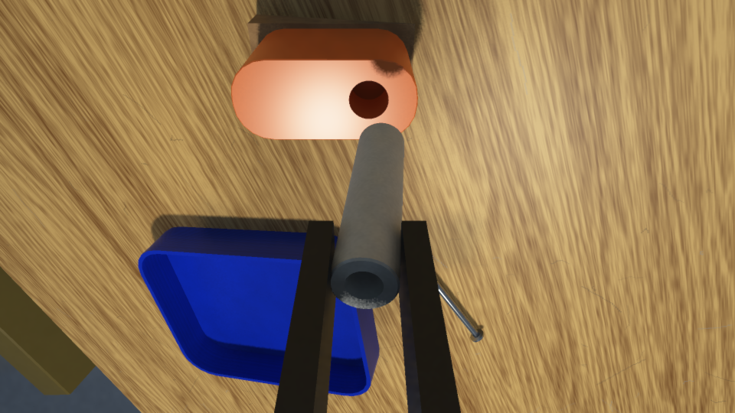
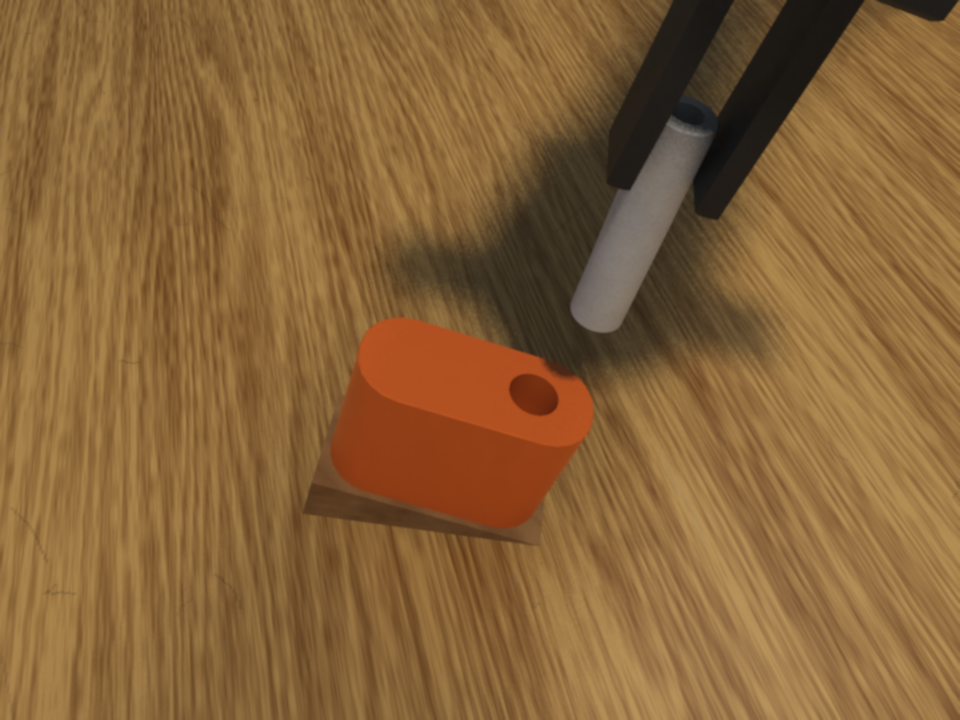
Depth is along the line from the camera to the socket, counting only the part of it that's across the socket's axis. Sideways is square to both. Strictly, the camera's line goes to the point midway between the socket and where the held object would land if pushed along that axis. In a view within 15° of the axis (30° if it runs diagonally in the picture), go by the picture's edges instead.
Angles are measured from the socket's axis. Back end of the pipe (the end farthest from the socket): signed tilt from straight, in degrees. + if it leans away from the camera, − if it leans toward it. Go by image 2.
-2°

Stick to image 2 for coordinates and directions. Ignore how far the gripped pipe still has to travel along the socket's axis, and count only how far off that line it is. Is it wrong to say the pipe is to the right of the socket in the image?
No

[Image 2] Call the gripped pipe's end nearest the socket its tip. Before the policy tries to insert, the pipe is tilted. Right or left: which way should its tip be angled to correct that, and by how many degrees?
Left, 4 degrees

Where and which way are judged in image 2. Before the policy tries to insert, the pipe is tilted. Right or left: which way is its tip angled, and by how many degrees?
Right, 4 degrees

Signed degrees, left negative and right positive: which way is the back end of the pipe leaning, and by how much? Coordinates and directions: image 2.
-4°
